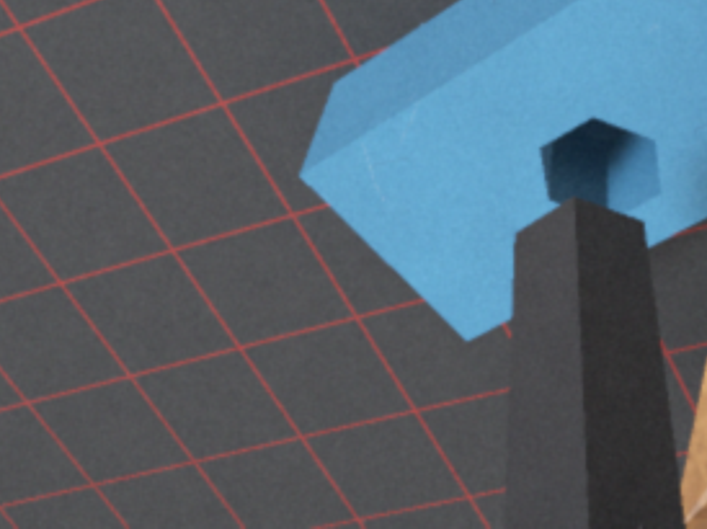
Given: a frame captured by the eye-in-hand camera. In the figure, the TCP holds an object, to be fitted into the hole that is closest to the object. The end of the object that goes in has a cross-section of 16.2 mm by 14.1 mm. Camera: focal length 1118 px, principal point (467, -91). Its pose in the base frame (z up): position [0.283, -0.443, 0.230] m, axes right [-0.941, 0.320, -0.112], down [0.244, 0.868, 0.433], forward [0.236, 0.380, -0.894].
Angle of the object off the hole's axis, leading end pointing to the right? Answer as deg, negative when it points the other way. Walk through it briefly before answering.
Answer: Leading end at (583, 251)
30 mm back along its center line: (595, 480)
If it were straight, that would be at (576, 497)
The difference has a component of 18.6 px to the right
At about 11.77 px/mm, that's 18.6 / 11.77 = 1.6 mm
Its tail end leans asin(1.6 / 30) = 3° that way, so its leading end points to the left
Answer: -3
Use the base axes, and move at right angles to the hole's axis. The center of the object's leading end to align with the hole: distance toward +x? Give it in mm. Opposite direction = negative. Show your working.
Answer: Move to the right ≈ 1.9 mm, along [-0.96, 0.29, 0.00]
Move further from the camera ≈ 5.4 mm, along [0.29, 0.96, 0.00]
x: 1.9 × -0.96 + 5.4 × 0.29 = -0.3 mm
Answer: -0.3
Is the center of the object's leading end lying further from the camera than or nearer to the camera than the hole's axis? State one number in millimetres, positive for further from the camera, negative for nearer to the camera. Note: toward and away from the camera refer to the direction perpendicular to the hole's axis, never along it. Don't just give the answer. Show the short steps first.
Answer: Leading end at (583, 251), hole at (600, 171)
Gap along the axis ≈ 20.6 mm
Pushed straight in, it lands at (586, 136)
Its miss has a component of 34.1 px nearer to the camera
Scale that way ≈ 6.33 px/mm
Offset = 34.1 / 6.33 = 5.4 mm
Answer: -5.4
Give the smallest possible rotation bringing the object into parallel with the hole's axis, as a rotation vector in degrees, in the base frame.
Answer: [-3, 4, 0]
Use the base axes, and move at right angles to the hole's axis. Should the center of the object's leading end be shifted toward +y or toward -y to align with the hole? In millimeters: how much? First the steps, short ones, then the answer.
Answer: Move to the right ≈ 1.9 mm, along [-0.96, 0.29, 0.00]
Move further from the camera ≈ 5.4 mm, along [0.29, 0.96, 0.00]
y: 1.9 × 0.29 + 5.4 × 0.96 = 5.7 mm
Answer: +y, 5.7 mm
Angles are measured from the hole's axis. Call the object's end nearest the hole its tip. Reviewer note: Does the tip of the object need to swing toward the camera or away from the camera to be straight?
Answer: The tip needs to swing 4° toward the camera.
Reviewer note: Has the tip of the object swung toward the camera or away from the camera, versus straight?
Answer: The tip has swung 4° away from the camera.
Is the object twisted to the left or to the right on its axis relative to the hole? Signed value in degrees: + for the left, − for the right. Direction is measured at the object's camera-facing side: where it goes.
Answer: 0
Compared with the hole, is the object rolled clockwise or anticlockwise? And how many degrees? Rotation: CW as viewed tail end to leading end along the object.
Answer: 0 degrees
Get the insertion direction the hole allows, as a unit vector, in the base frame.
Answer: [0.00, 0.00, -1.00]
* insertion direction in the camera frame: [0.11, -0.43, 0.89]
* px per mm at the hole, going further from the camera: 6.2
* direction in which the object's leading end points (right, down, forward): [0.06, -0.37, 0.93]
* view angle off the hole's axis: 39 degrees
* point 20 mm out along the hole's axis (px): (599, 285)
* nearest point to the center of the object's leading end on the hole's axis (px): (599, 288)
